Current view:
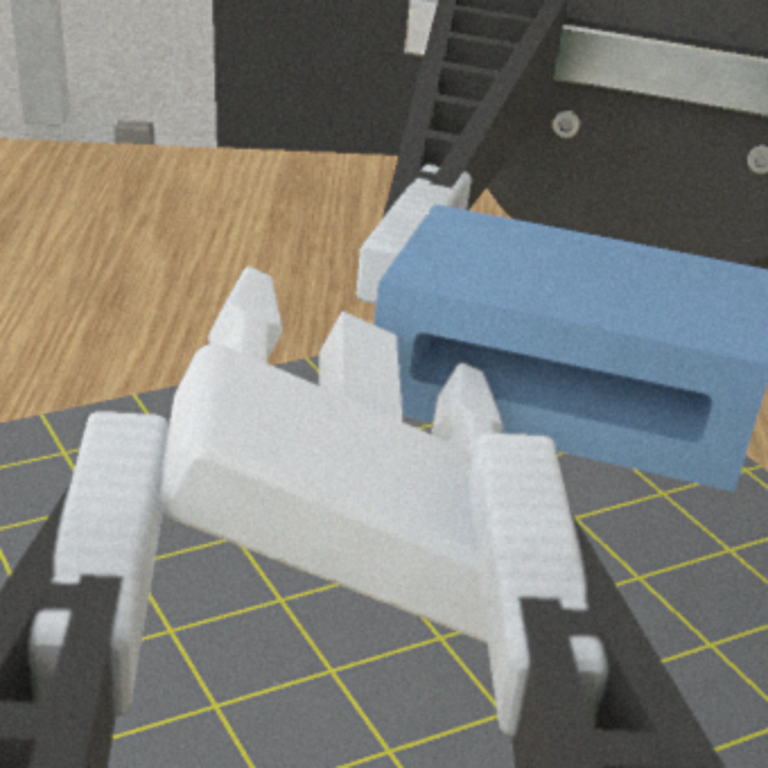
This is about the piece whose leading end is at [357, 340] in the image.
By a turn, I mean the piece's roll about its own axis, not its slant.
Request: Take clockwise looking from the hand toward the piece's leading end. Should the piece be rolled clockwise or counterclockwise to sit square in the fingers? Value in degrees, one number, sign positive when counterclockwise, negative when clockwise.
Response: 23
